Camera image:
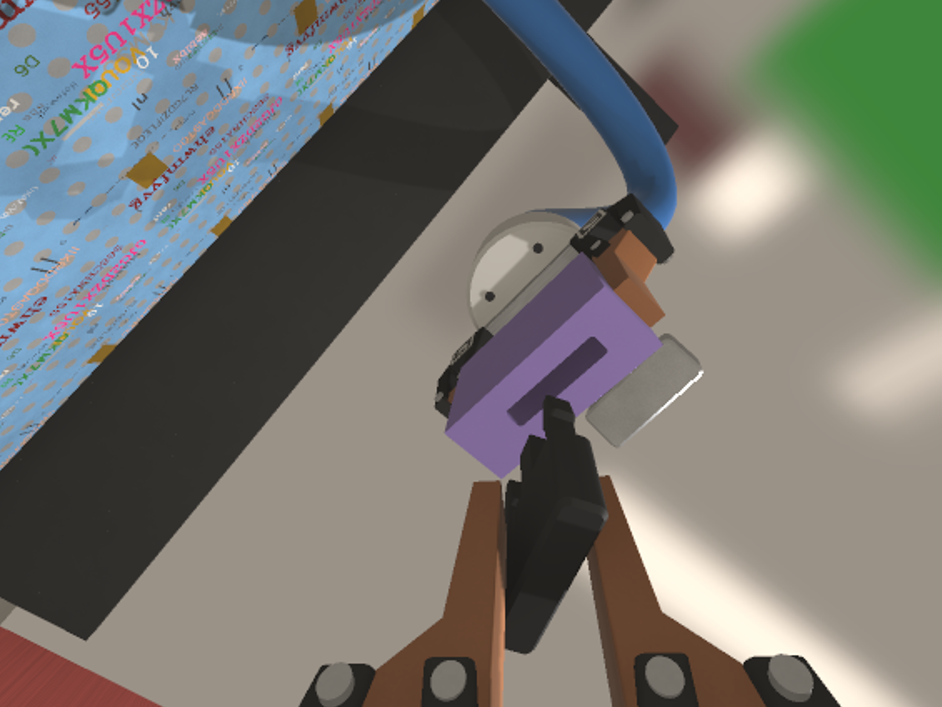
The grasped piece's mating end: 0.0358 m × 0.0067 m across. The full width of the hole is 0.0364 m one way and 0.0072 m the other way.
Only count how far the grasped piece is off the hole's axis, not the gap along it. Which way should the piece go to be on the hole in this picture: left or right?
right
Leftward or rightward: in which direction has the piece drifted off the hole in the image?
Leftward
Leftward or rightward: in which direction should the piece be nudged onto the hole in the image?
Rightward
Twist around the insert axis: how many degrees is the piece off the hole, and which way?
25°, counterclockwise
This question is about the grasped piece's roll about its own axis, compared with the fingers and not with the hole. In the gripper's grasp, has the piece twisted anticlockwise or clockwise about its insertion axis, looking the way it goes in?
Clockwise
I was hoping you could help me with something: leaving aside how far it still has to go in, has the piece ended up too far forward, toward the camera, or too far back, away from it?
back
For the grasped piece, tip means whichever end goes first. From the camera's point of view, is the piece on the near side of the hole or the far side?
The far side.
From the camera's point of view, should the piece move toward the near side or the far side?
Toward the near side.
